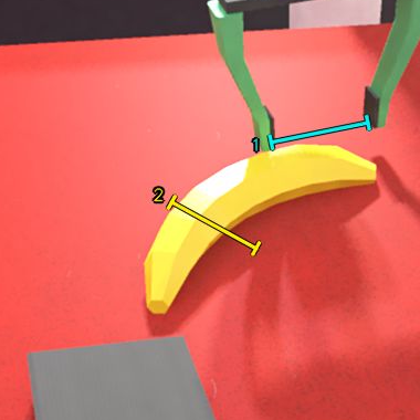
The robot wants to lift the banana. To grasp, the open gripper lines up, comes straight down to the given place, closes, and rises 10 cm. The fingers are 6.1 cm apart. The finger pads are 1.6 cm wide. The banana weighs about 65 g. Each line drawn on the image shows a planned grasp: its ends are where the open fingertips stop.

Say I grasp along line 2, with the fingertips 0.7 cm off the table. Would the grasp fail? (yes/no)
no
